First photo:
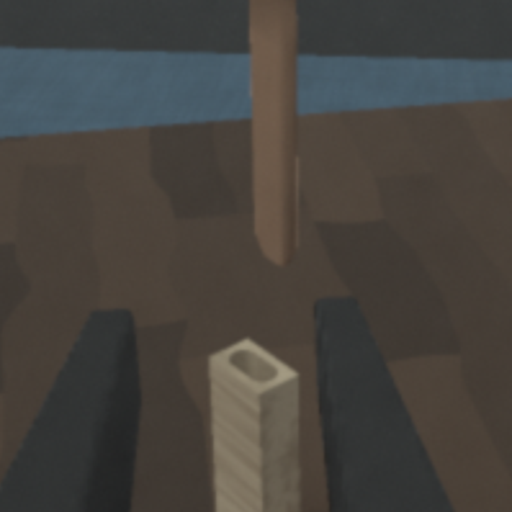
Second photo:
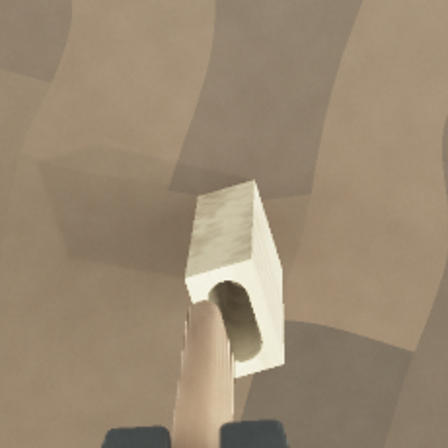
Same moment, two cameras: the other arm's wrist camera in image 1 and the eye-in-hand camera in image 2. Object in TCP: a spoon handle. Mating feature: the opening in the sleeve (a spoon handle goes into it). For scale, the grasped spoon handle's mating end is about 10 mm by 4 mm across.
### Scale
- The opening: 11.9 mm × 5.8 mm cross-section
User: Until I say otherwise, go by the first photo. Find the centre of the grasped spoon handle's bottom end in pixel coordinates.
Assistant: (276, 258)
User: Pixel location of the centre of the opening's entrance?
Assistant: (253, 365)
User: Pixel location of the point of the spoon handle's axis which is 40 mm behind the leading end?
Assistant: (273, 49)
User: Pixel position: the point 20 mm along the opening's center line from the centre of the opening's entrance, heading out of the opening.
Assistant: (250, 275)
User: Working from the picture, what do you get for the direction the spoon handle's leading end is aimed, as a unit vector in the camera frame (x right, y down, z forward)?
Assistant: [0.01, 0.91, 0.42]
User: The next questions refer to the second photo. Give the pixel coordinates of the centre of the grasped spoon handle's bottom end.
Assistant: (211, 330)
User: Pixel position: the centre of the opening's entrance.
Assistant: (234, 321)
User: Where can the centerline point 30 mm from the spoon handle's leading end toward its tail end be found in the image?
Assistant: (205, 412)
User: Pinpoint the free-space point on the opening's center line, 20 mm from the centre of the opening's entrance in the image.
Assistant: (231, 370)
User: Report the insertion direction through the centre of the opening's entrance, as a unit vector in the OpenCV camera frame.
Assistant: [-0.01, -0.20, 0.98]
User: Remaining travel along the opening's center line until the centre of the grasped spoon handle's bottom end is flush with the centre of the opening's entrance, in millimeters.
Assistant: 27.2 mm
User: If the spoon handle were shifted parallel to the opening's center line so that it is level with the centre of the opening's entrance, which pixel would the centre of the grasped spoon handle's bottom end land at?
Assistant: (218, 267)
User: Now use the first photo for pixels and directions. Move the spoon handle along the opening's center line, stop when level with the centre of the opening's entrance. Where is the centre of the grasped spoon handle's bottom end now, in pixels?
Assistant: (279, 384)
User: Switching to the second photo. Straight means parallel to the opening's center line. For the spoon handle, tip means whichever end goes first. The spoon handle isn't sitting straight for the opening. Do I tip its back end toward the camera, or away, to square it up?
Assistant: Away
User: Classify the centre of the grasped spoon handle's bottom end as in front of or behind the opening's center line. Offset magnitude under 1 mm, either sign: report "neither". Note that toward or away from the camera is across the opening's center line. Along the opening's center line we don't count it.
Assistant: in front
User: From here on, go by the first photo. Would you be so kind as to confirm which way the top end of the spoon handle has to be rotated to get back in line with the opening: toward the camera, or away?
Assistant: Away
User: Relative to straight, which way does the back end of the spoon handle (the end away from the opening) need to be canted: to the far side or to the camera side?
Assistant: Far side
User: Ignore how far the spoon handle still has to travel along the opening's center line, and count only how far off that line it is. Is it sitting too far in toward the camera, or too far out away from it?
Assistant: Too far in toward the camera
